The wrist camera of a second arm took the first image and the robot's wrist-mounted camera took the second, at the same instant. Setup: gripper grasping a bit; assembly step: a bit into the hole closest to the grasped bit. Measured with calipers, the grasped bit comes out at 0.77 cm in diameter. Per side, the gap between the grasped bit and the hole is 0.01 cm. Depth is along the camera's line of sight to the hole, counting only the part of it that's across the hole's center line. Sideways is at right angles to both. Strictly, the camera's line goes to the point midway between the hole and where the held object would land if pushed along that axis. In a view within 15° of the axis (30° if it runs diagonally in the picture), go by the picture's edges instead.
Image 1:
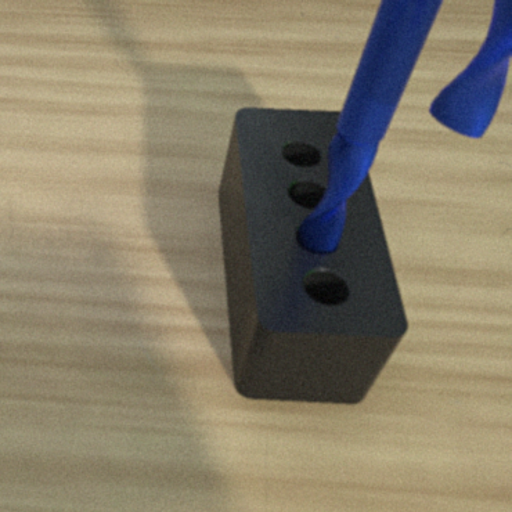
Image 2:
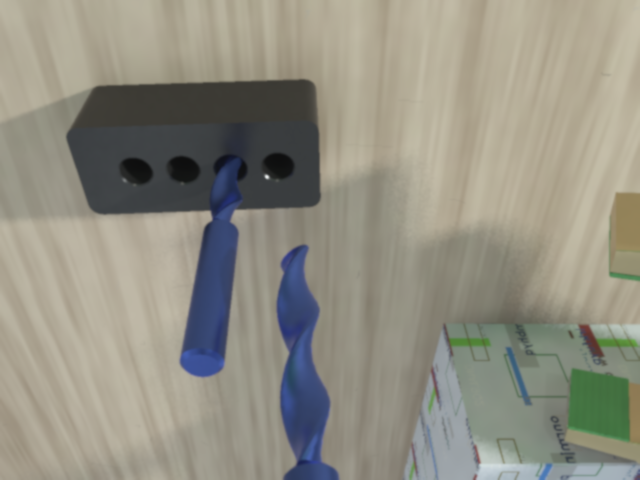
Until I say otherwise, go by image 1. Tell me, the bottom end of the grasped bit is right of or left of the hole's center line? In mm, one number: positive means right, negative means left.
6.4
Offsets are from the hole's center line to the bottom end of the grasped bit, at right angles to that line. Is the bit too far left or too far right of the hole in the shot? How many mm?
Right, 6.4 mm
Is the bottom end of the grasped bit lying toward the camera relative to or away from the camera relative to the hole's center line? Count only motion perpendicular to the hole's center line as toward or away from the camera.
Toward
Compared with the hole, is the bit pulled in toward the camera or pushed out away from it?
Pulled in
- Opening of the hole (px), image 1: (326, 286)
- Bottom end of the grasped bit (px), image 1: (455, 122)
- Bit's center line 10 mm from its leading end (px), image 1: (491, 57)
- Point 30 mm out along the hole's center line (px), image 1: (385, 154)
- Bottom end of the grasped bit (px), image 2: (294, 257)
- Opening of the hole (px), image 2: (277, 167)
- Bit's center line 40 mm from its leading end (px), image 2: (308, 442)
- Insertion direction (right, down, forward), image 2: [-0.04, -0.65, 0.76]
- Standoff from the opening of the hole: 39.5 mm
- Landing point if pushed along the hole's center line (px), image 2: (294, 149)
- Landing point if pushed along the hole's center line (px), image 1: (359, 307)
